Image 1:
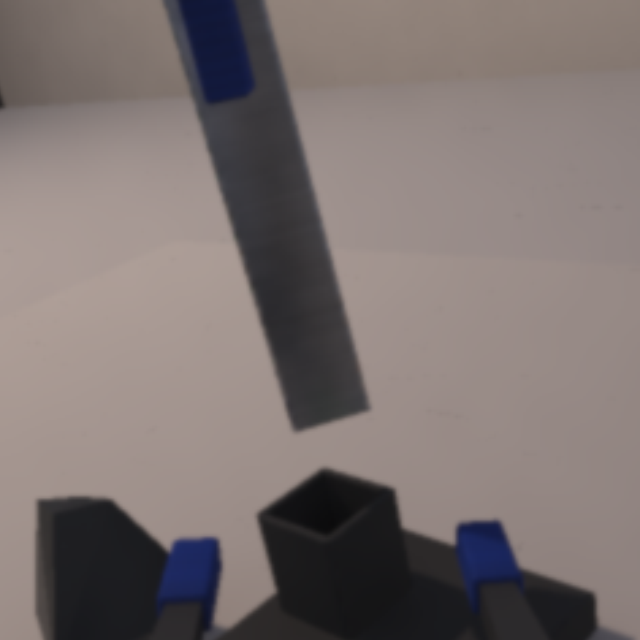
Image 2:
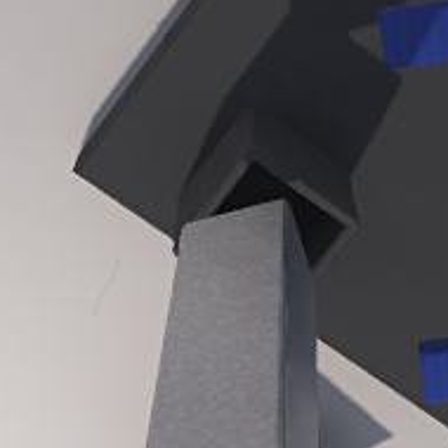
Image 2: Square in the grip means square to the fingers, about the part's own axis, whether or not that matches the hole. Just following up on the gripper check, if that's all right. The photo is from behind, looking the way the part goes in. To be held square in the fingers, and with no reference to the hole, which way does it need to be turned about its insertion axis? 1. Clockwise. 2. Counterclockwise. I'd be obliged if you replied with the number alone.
1

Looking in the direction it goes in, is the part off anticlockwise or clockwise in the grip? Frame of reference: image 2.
anticlockwise

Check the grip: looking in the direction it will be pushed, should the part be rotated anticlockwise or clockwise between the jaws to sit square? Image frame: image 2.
It should be rotated clockwise between the jaws.

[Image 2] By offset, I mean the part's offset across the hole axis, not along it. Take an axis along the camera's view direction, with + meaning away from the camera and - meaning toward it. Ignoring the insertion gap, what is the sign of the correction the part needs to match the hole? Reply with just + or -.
+

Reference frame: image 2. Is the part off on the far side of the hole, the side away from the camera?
No

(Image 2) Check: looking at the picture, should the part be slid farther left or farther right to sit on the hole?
Farther right

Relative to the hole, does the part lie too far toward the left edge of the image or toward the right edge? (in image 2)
It lies too far toward the left edge.

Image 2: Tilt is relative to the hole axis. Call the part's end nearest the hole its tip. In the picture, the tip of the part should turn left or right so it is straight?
left

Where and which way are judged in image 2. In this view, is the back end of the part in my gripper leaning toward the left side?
Yes

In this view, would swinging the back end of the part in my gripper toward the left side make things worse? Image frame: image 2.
Yes

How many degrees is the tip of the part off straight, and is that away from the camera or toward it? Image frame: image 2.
4°, toward the camera
